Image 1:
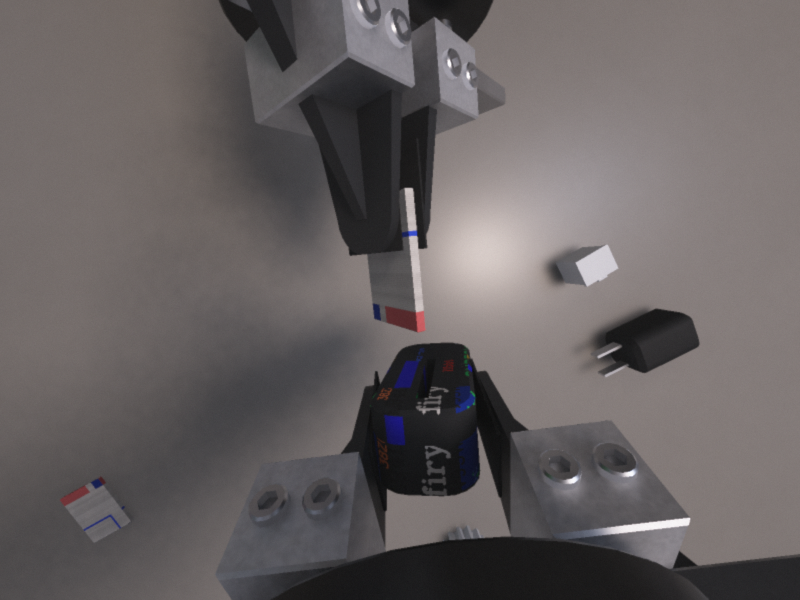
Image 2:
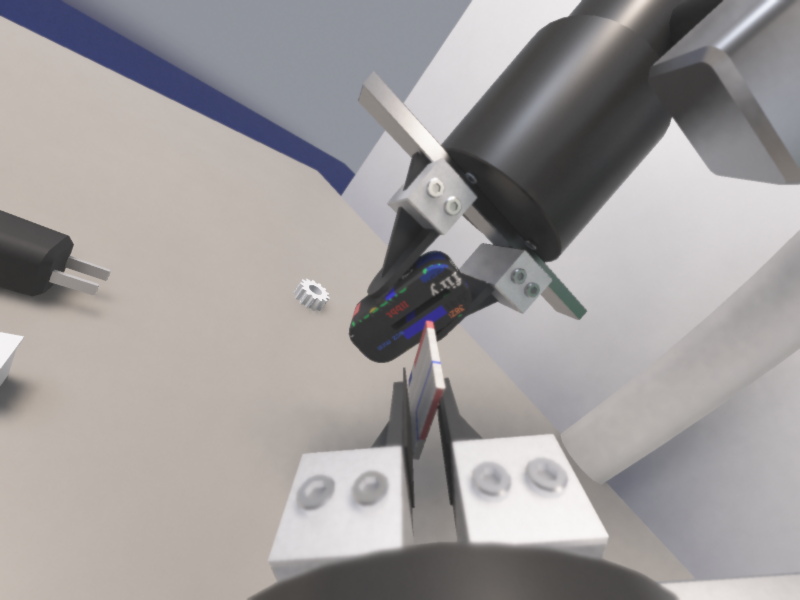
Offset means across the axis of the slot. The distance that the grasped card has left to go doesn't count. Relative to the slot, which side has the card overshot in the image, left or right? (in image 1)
Left

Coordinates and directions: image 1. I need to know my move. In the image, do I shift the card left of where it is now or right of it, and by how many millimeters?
Right of it, 6 mm

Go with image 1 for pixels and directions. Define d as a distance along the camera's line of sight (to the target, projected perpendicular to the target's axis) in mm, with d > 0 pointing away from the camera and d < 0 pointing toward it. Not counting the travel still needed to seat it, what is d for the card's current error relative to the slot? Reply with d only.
8

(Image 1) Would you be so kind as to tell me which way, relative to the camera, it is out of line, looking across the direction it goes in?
Away from the camera
